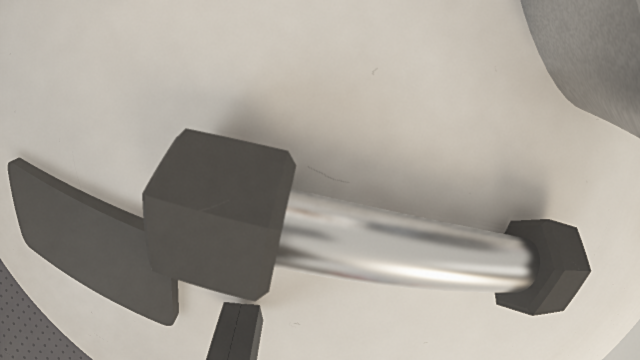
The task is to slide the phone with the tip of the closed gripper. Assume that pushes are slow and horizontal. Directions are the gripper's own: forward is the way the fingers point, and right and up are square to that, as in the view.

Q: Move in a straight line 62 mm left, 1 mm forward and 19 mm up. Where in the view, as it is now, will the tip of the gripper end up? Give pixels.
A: (126, 266)

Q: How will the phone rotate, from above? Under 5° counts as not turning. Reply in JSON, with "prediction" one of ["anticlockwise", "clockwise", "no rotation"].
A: {"prediction": "no rotation"}
